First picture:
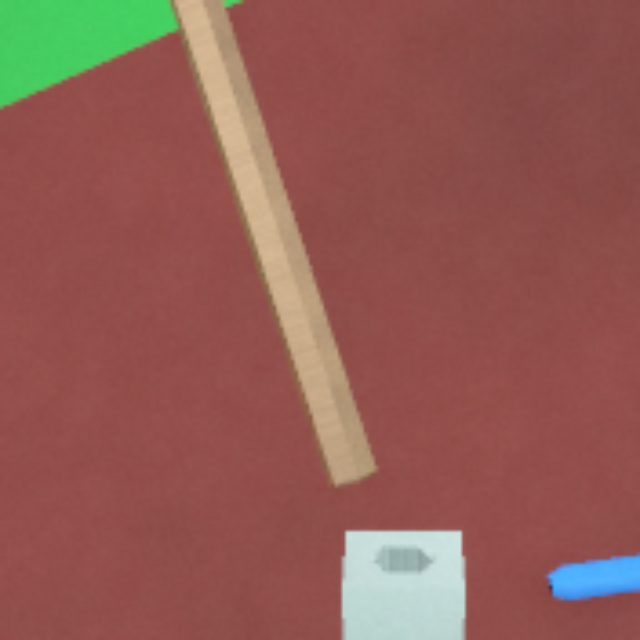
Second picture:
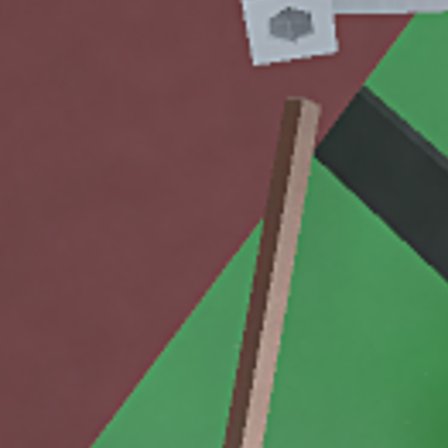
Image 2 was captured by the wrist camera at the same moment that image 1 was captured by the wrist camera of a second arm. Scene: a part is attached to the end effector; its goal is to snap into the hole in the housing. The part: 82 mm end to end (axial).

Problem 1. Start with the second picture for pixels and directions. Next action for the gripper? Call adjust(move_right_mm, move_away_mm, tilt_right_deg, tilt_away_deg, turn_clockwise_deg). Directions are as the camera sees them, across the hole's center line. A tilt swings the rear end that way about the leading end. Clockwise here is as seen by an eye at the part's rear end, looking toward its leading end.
adjust(0.0, -4.3, 18, -19, -8)
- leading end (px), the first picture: (353, 479)
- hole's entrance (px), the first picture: (403, 558)
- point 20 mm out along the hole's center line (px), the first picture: (403, 345)
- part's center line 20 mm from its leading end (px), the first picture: (279, 256)
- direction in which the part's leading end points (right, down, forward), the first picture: [0.31, 0.95, 0.04]
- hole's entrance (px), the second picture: (290, 26)
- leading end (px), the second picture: (302, 104)
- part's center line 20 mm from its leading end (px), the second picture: (271, 281)
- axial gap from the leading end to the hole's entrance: 7.6 mm
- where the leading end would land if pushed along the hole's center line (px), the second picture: (294, 53)
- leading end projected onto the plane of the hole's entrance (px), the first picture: (354, 558)
